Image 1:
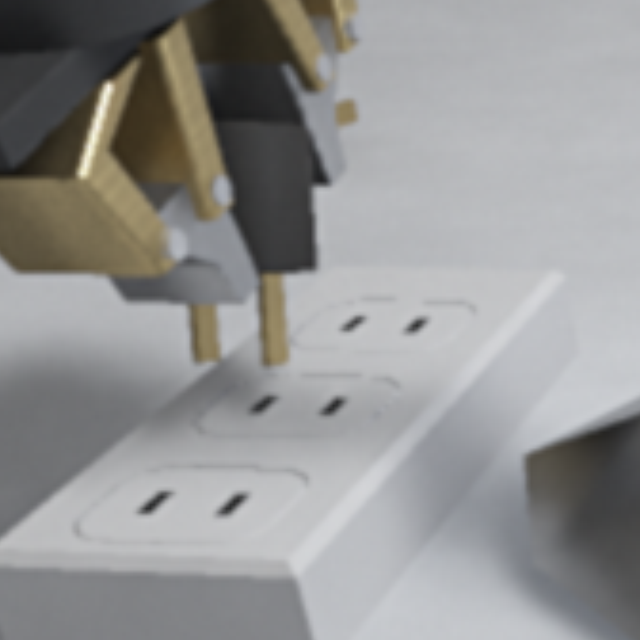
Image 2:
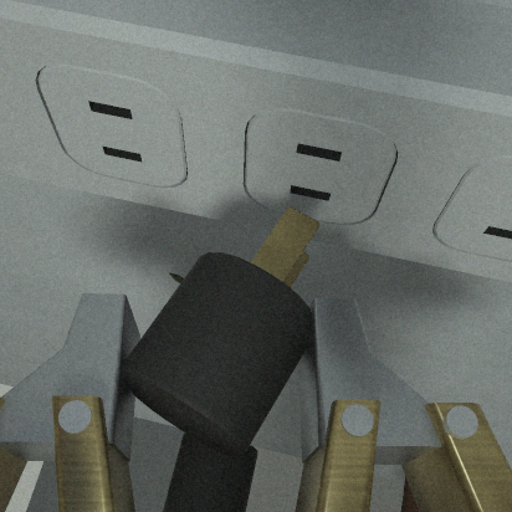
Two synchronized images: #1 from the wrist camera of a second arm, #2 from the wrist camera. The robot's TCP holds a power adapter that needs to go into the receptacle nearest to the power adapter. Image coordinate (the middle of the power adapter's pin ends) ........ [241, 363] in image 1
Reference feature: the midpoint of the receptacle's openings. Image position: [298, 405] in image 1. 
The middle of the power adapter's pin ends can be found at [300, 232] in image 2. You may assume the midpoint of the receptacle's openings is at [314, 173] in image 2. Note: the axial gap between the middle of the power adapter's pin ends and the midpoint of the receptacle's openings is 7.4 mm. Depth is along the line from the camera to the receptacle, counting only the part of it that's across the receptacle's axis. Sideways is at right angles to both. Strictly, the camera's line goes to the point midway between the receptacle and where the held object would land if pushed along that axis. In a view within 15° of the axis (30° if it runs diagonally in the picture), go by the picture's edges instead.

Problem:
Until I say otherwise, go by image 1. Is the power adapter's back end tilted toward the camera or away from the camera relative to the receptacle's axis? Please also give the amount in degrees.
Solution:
Away, 15.0 degrees
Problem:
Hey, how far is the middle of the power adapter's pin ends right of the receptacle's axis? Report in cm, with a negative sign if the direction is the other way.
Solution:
-0.72
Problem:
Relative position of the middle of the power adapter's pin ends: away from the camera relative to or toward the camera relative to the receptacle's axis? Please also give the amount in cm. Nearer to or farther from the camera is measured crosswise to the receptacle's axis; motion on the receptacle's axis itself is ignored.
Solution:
Away, 0.47 cm
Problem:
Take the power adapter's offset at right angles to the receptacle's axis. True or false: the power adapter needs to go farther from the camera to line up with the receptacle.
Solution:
False
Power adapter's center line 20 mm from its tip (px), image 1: [232, 244]
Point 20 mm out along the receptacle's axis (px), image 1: [270, 296]
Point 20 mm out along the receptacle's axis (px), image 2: [292, 273]
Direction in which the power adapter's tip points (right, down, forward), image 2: [0.52, -0.77, 0.37]
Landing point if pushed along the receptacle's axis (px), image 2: [307, 199]
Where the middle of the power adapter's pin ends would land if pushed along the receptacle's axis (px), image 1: [252, 403]
